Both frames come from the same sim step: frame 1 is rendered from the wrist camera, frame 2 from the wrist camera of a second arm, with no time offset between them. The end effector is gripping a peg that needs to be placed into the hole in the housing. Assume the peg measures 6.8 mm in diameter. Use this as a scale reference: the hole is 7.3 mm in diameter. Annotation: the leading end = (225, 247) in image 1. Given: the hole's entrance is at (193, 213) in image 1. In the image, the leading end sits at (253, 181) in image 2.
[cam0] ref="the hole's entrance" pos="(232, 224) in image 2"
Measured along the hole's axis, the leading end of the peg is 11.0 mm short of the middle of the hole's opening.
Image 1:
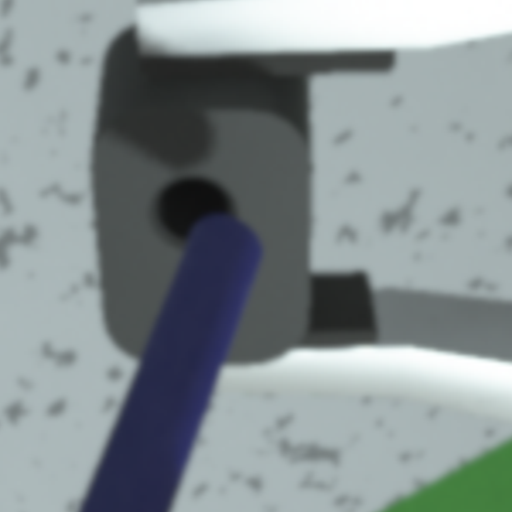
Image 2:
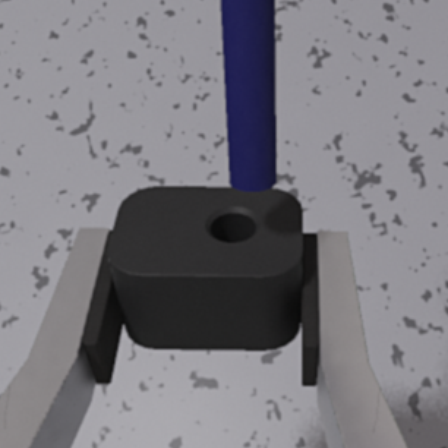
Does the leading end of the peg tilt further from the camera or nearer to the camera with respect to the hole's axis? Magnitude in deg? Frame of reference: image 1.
nearer, 1°

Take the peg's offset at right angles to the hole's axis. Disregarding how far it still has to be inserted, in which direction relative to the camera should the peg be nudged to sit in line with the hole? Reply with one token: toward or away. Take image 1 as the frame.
away

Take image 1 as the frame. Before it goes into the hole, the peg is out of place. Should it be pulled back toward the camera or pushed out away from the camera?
Pushed out

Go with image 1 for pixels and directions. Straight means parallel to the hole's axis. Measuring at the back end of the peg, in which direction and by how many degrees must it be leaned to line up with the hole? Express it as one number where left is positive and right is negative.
-12°

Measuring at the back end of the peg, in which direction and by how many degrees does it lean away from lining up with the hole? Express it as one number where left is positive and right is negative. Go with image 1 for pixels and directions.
+12°

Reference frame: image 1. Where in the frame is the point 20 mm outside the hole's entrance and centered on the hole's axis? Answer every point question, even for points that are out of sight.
(187, 341)

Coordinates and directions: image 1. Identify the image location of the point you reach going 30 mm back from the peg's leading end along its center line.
(142, 466)

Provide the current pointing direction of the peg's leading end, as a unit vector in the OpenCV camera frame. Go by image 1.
[0.21, -0.73, 0.65]

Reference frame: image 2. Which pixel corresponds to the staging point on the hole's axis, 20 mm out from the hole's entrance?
(225, 112)

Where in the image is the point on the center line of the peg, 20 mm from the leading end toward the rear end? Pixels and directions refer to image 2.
(248, 37)

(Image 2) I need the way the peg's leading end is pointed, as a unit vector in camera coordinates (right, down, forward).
[-0.01, 0.83, 0.56]

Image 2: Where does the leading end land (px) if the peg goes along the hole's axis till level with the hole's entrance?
(255, 238)

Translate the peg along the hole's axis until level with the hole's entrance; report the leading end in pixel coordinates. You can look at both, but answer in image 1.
(227, 180)

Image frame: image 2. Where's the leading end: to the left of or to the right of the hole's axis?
right

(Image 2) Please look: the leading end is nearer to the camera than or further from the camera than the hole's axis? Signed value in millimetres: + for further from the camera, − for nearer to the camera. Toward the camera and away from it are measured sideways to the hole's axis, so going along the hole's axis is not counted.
-3.6

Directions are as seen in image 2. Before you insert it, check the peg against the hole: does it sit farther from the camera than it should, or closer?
Closer
